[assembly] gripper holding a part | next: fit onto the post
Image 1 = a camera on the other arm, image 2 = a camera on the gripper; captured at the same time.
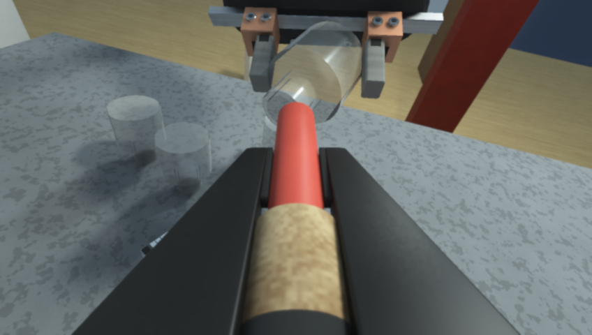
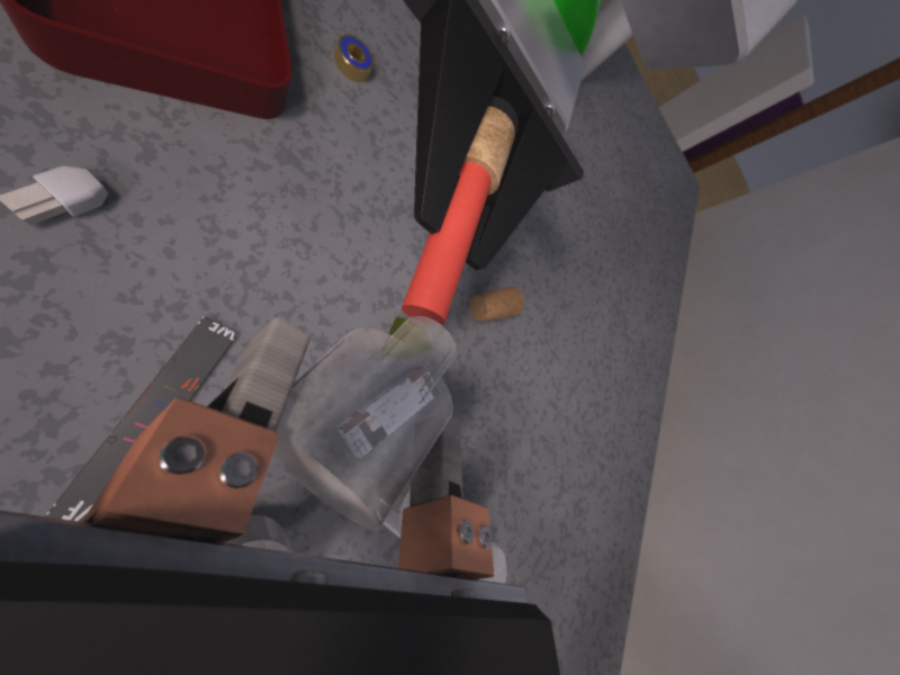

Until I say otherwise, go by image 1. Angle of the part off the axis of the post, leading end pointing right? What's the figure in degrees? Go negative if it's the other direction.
-27
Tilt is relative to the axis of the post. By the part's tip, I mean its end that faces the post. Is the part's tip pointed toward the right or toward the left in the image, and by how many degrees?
Toward the left, 27°
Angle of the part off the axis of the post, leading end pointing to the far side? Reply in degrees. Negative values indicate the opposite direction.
11
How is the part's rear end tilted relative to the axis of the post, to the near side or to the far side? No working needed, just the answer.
near side
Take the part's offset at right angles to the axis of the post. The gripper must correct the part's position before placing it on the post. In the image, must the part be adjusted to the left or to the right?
To the right
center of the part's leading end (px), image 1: (282, 111)
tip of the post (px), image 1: (296, 118)
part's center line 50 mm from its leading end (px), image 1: (326, 63)
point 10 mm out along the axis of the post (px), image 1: (296, 108)
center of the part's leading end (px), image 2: (430, 340)
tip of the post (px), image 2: (423, 315)
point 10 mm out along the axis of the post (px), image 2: (413, 342)
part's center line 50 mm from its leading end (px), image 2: (326, 461)
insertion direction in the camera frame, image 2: [0.30, -0.91, 0.28]
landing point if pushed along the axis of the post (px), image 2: (436, 323)
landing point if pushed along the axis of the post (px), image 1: (281, 118)
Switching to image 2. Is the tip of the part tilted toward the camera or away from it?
away
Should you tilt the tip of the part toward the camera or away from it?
toward
